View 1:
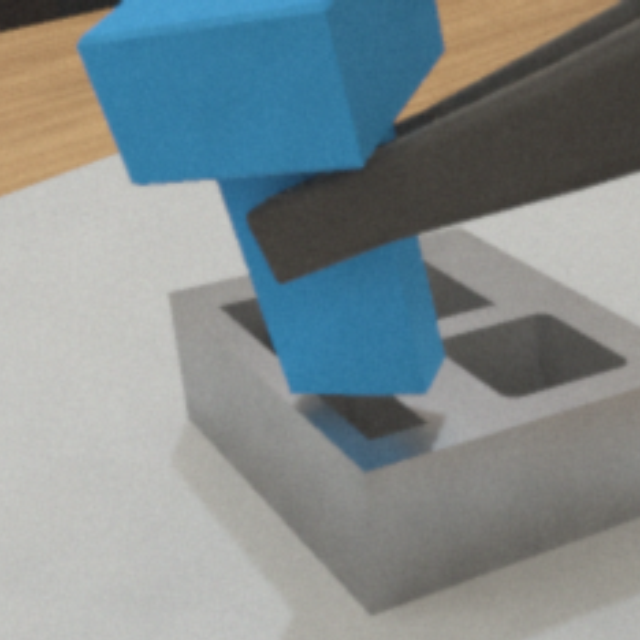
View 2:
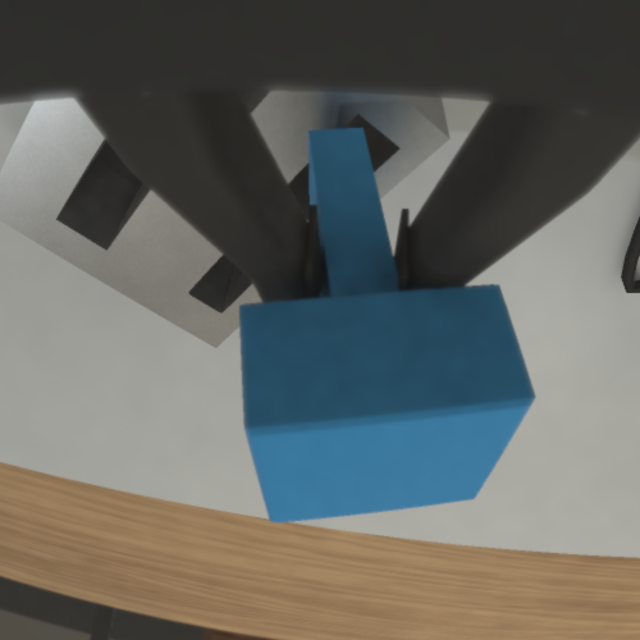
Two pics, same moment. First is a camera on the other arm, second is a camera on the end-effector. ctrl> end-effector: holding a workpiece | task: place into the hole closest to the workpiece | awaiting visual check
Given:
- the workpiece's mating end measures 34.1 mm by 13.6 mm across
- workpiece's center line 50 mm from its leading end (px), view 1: (306, 164)
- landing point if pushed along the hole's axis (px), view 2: (335, 166)
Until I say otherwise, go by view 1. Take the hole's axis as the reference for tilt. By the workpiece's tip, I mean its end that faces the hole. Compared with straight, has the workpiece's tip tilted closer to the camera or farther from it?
Farther from the camera.
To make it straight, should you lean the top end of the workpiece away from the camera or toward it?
away
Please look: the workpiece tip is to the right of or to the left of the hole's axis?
right
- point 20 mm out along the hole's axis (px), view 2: (331, 214)
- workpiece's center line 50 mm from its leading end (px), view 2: (359, 328)
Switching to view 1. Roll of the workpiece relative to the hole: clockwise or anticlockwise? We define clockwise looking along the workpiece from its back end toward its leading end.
anticlockwise
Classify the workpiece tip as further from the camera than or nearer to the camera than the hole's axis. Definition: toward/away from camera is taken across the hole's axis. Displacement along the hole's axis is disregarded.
nearer
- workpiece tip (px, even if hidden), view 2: (334, 176)
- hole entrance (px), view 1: (361, 400)
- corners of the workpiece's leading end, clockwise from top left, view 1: (316, 366), (440, 365), (425, 394), (298, 394)
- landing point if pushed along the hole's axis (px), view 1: (369, 401)
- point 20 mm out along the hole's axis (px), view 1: (357, 317)
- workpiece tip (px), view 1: (368, 380)
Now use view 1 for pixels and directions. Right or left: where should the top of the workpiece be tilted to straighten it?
right
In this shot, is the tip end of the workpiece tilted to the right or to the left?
It's tilted to the right.
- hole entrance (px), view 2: (335, 173)
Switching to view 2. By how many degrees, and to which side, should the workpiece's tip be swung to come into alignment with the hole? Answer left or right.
10 degrees, right
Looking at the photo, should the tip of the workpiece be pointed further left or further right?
It should be pointed further right.
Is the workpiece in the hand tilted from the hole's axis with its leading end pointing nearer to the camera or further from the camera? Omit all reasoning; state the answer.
nearer
